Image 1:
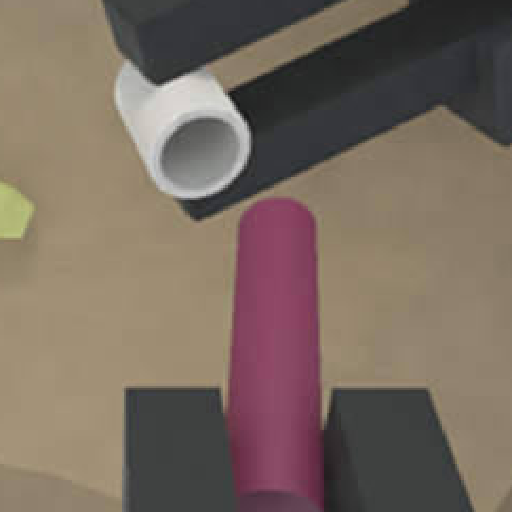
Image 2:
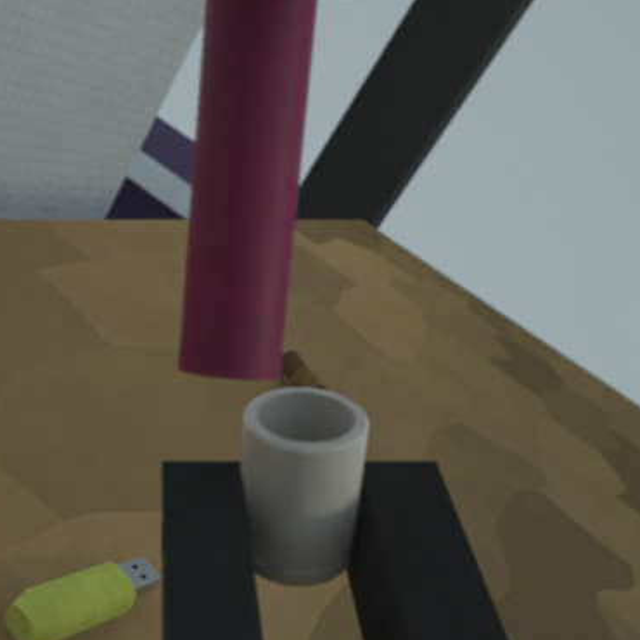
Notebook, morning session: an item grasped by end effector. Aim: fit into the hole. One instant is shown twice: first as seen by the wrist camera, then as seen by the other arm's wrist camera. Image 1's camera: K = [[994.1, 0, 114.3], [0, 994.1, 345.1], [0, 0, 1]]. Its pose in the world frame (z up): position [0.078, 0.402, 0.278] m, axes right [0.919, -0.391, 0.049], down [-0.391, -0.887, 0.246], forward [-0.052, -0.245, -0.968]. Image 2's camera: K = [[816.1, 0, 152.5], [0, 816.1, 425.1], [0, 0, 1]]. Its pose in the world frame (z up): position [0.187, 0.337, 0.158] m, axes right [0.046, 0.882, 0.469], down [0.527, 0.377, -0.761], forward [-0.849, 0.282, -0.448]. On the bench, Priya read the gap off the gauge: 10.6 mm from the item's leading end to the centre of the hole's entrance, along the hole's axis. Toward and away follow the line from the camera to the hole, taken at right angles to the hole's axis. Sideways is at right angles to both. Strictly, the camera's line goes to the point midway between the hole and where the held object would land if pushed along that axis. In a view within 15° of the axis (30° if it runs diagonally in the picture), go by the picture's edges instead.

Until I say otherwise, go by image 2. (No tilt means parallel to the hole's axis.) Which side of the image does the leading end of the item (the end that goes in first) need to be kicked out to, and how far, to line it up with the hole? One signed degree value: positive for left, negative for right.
-2°

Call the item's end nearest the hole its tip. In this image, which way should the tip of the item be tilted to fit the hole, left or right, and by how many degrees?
Right, 2 degrees

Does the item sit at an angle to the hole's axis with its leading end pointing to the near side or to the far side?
near side

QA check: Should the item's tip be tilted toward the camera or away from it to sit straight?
The tip should be tilted 21° away from the camera.

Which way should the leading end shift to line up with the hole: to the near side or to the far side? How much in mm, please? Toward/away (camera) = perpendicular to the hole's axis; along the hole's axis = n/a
8.6 mm to the far side

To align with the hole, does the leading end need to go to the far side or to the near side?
far side
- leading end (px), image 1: (277, 229)
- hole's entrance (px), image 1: (200, 154)
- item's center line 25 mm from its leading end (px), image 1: (275, 334)
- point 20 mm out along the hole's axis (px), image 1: (241, 224)
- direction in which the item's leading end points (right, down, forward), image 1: [0.13, -0.67, 0.73]
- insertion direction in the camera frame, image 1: [-0.23, -0.65, 0.73]
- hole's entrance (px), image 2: (305, 416)
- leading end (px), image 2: (228, 372)
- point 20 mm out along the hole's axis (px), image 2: (318, 275)
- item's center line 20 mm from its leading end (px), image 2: (243, 201)
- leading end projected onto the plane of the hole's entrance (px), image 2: (226, 445)
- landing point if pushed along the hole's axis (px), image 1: (254, 193)
